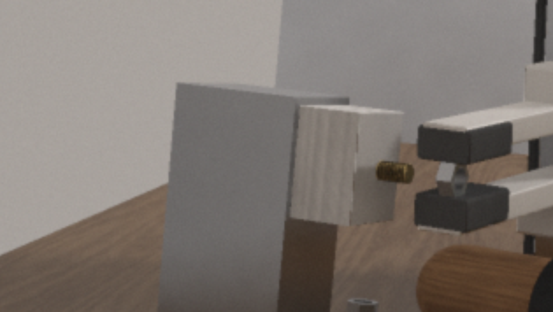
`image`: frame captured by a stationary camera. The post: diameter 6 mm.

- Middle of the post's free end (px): (409, 174)
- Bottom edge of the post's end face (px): (408, 184)
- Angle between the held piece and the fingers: 89.3 degrees
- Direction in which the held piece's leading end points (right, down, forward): [-0.89, -0.10, 0.43]
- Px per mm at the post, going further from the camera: 1.6
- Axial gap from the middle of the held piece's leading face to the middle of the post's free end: 8.9 mm
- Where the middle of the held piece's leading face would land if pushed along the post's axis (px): (416, 173)
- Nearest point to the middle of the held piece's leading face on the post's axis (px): (438, 178)
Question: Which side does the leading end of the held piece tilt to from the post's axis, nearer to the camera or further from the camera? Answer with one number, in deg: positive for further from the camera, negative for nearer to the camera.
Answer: 3.4
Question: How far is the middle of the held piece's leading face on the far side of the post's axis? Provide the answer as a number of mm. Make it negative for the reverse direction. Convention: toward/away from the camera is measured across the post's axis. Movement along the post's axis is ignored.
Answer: 4.1
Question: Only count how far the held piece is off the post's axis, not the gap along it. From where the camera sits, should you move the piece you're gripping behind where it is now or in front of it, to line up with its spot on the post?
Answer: In front
